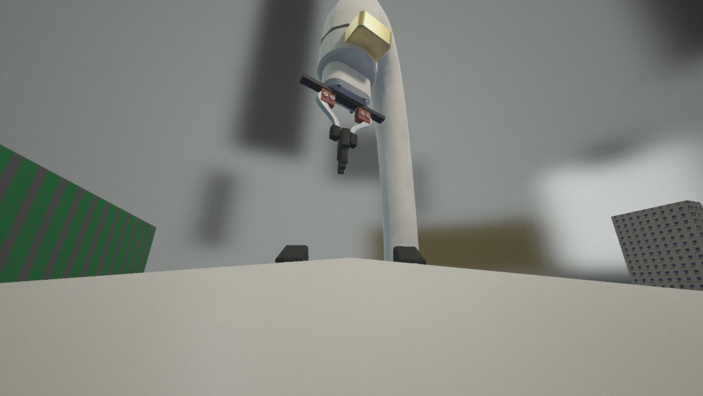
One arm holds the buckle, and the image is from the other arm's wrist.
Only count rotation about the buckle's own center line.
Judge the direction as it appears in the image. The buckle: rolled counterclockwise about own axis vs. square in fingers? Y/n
yes
